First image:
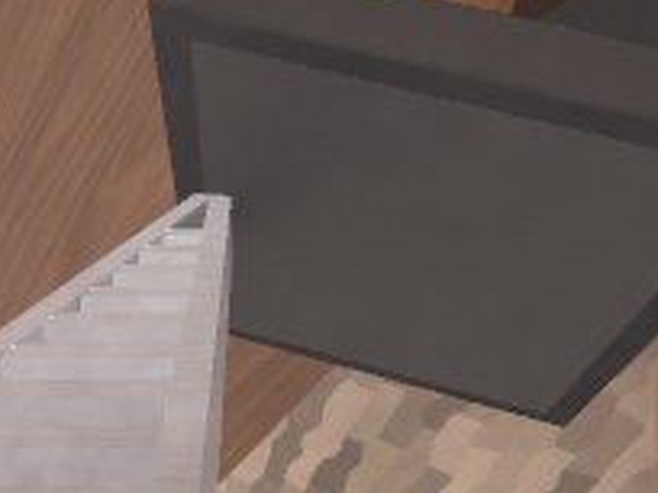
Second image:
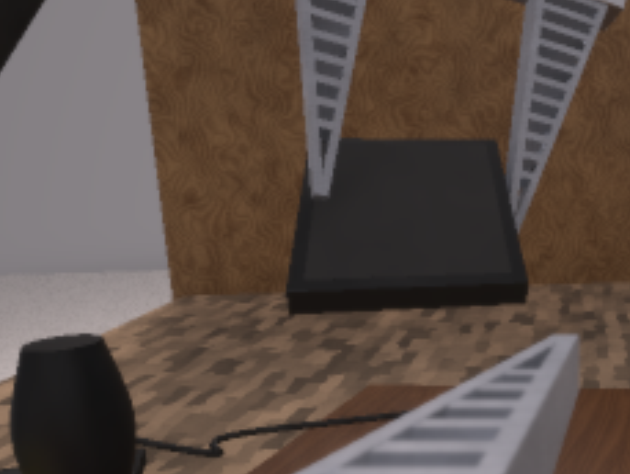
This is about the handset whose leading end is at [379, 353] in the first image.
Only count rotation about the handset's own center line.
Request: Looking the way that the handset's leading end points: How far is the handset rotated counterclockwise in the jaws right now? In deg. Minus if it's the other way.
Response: -16
